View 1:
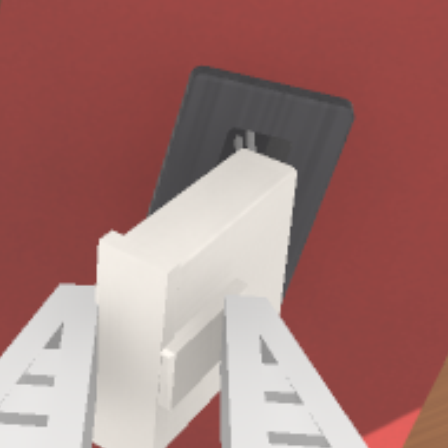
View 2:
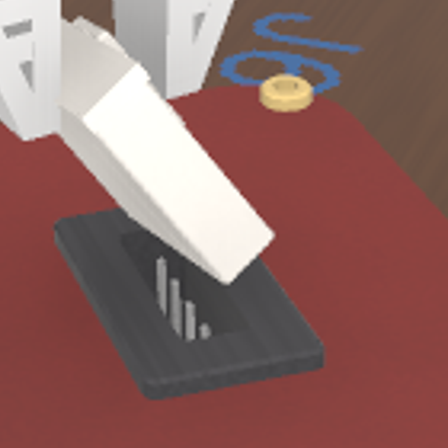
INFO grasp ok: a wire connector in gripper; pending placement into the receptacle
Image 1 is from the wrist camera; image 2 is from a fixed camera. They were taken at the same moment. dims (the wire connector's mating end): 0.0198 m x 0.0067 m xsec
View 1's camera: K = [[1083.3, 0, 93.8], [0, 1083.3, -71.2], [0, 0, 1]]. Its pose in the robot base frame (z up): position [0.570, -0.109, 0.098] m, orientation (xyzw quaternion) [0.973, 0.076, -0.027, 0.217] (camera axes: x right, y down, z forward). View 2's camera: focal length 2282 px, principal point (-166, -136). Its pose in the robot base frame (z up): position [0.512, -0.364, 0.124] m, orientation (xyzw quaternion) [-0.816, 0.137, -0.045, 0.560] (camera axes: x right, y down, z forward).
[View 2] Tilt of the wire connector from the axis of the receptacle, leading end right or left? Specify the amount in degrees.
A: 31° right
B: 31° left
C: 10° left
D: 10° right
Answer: A
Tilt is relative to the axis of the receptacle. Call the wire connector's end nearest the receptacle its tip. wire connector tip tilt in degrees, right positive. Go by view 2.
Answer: 31
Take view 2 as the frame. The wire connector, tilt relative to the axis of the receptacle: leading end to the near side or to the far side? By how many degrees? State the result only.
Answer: Far side, 11°
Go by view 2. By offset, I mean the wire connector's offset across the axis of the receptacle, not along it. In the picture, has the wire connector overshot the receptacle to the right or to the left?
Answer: It has overshot to the right.
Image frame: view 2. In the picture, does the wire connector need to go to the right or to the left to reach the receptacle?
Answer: It needs to go to the left.
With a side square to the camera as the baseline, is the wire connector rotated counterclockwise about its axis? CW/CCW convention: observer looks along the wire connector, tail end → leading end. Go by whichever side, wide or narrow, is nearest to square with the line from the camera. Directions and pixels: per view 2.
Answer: Yes
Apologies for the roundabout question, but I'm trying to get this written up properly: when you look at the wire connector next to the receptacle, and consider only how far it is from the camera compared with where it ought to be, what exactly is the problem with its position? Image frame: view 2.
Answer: It's too far from the camera
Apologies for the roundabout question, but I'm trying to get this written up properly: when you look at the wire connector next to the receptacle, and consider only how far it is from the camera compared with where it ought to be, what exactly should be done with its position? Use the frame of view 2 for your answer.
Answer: Move it closer to the camera
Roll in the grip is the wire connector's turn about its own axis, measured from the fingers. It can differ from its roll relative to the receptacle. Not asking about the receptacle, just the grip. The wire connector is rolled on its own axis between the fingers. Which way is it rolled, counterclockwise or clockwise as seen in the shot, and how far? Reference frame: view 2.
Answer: Clockwise, 3°
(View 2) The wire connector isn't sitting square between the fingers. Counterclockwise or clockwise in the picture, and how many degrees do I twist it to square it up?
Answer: Counterclockwise, 3°
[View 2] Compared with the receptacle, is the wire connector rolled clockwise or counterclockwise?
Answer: Counterclockwise
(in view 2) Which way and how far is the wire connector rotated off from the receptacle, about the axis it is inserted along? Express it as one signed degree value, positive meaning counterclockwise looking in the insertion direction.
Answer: +12°
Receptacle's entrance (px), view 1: (236, 206)
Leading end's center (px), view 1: (260, 239)
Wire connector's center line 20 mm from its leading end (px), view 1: (154, 334)
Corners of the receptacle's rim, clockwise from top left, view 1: (230, 126), (293, 141), (242, 281), (182, 267)
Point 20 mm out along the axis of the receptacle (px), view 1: (243, 345)
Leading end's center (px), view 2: (200, 226)
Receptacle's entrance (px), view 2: (181, 279)
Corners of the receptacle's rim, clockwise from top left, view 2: (115, 234), (181, 222), (253, 328), (182, 341)
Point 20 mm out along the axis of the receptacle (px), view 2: (176, 98)
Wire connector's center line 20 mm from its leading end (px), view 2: (84, 90)
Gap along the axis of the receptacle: 5.3 mm
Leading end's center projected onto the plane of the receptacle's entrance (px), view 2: (201, 272)
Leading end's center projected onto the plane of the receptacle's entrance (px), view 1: (257, 207)
